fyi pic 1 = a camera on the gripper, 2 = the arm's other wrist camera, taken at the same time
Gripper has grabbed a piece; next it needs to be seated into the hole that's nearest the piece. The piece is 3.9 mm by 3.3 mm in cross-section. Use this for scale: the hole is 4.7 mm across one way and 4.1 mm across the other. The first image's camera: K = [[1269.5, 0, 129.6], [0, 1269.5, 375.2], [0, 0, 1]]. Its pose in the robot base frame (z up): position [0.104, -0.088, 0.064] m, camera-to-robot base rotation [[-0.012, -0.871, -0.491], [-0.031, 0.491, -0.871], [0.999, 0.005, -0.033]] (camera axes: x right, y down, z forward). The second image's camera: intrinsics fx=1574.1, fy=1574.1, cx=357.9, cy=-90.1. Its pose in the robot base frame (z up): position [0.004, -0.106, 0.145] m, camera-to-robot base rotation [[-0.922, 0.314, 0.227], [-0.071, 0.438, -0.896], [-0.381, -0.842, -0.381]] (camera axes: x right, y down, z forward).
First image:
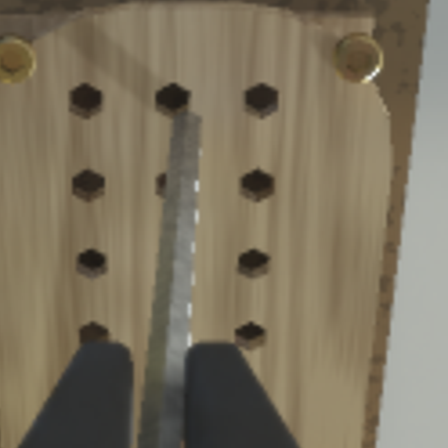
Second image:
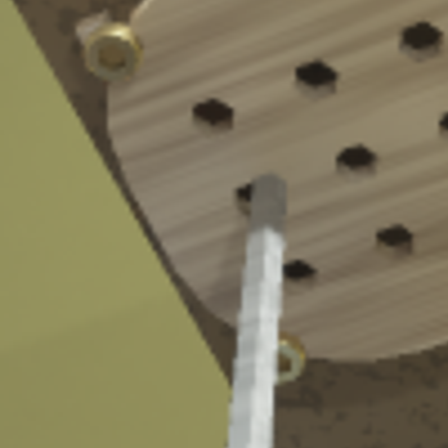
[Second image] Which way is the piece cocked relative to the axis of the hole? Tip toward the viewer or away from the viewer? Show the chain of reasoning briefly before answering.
If it were straight, the piece would be seen about 34° from end-on
It's seen about 37° from end-on
Its rear end leans 37 - 34 = 3° away from the viewer, so its tip points toward the viewer
Answer: Toward

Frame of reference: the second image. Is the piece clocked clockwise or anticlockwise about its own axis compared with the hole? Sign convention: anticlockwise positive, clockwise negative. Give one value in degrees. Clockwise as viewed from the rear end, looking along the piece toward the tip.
0

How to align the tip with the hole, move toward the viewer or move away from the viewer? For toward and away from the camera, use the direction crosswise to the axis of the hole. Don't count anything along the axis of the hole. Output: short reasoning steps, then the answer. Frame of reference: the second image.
The second image: tip at (270, 186), hole at (255, 199)
The first image: tip at (187, 124), hole at (173, 101)
Let g be the gap along the axis, d the offset away from the second image's camera, and s the offset to the right in the second image
s ≈ 1.3 mm
In the second image it looks -1.4 mm out along the axis: 0.57 g + 0.82 d - 0.01 s = -1.4
In the first image it looks 2.7 mm out along the axis: 0.38 g - 0.43 d + 0.82 s = 2.7
Solving: g = 1.3 mm, d = -2.6 mm
Answer: Away

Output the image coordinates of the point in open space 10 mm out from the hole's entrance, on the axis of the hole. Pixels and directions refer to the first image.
(173, 136)

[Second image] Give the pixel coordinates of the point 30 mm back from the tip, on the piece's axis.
(251, 409)

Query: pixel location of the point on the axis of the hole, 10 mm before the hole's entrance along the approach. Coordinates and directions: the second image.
(250, 261)

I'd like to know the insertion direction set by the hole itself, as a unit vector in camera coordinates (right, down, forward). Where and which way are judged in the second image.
[-0.01, -0.41, 0.91]

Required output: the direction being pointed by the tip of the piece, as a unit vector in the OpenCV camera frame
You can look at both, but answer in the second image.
[0.00, -0.45, 0.89]

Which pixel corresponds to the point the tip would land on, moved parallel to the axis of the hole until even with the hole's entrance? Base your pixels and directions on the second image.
(270, 179)

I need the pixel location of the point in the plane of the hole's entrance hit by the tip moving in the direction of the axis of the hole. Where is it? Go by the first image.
(187, 120)

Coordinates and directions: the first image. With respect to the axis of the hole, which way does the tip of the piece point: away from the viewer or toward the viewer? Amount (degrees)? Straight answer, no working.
Away, 2°
